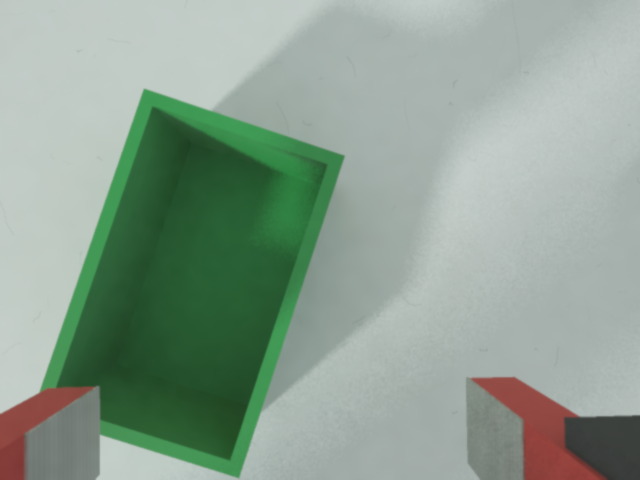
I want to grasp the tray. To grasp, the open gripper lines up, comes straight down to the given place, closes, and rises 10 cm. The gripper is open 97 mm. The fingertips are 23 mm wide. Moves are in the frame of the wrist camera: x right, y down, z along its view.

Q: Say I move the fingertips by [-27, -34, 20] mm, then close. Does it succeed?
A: Yes.

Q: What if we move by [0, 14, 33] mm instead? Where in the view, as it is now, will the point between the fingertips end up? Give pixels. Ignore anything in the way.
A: [293, 426]
